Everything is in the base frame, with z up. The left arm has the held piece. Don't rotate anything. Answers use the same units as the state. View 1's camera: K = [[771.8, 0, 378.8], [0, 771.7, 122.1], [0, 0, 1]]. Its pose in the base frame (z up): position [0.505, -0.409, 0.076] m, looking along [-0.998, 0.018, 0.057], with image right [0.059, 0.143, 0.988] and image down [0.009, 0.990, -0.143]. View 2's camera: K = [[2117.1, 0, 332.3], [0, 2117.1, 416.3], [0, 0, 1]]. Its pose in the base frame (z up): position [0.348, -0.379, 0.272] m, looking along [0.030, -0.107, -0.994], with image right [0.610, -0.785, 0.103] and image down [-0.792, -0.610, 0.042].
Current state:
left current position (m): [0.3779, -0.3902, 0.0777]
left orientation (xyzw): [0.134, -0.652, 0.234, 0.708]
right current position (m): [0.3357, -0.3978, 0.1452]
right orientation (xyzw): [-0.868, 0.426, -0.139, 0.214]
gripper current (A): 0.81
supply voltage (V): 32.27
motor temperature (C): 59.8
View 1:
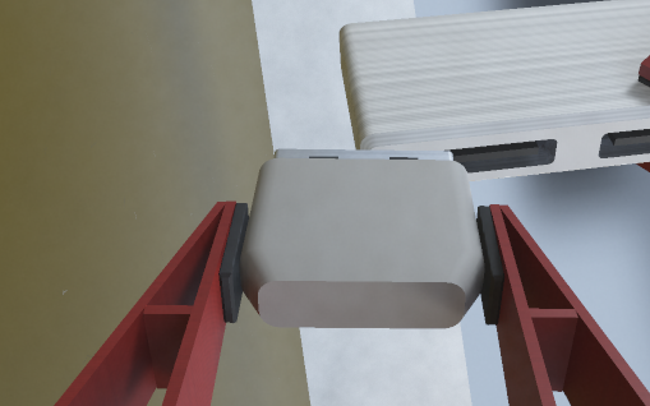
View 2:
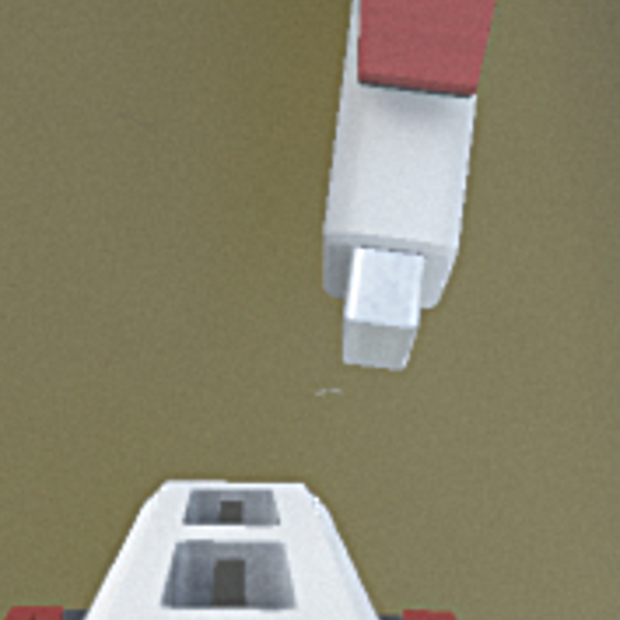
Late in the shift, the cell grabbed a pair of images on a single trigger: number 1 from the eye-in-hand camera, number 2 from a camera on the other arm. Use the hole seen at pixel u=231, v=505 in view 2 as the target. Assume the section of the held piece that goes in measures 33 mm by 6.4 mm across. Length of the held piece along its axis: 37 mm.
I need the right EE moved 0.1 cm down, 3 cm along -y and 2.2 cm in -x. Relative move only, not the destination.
[-0.0220, -0.0300, -0.0010]

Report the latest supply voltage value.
32.27 V
